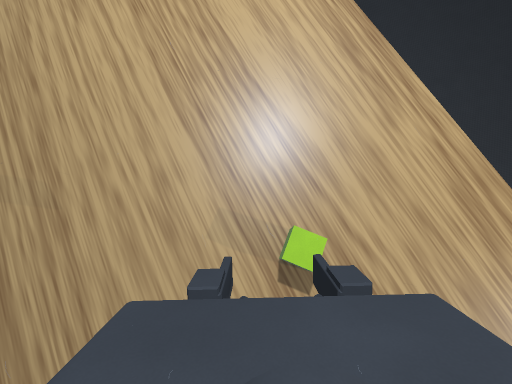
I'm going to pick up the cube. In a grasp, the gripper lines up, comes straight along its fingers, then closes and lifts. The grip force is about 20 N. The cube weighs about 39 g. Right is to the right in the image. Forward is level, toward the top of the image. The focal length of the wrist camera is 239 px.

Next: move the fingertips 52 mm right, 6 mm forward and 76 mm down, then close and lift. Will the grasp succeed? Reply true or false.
false

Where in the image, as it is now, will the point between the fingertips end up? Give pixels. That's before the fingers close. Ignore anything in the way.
(319, 260)
